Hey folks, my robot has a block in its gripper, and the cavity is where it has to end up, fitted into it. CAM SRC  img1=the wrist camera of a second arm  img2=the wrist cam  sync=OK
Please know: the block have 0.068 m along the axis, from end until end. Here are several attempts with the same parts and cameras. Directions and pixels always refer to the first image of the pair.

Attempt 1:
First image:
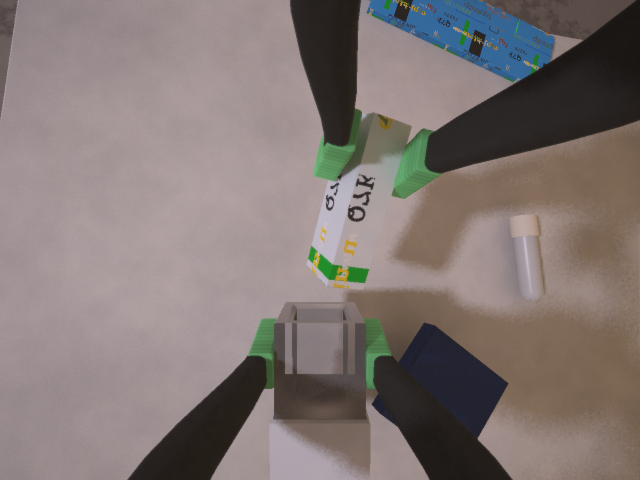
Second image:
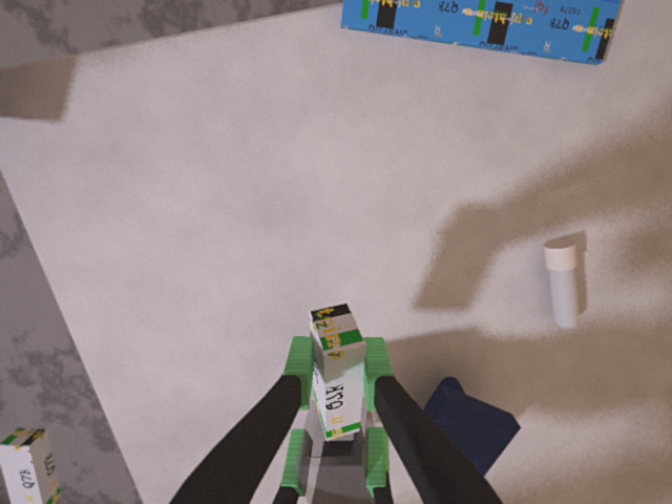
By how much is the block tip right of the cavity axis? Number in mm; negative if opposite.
5.8

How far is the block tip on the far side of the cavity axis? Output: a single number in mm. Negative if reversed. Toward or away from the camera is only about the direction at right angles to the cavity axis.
-3.8

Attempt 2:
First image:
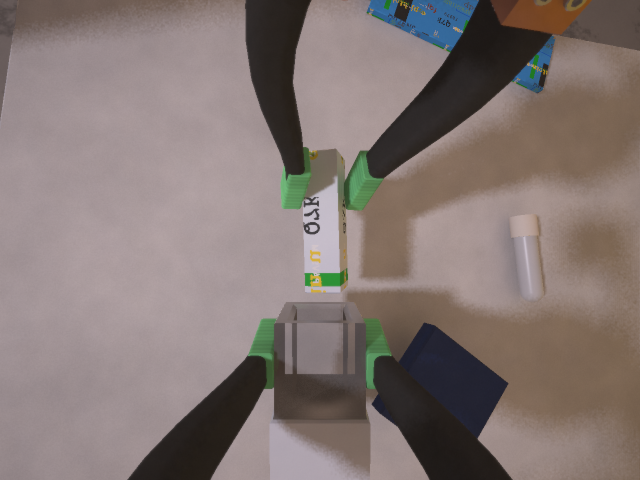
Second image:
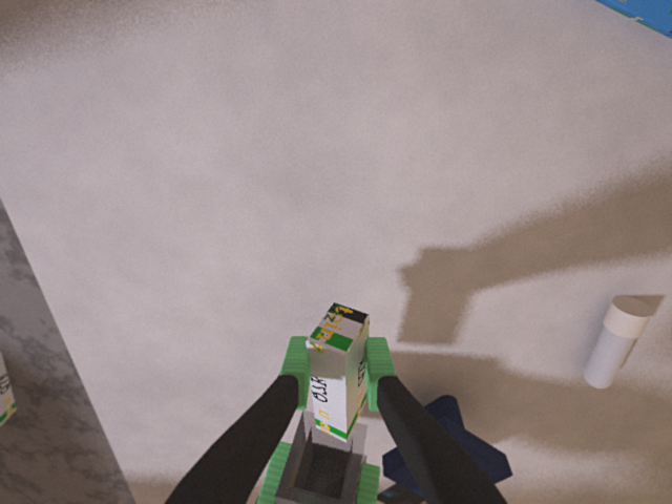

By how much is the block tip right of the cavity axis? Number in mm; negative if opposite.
3.7

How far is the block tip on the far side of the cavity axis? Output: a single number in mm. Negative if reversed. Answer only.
19.8
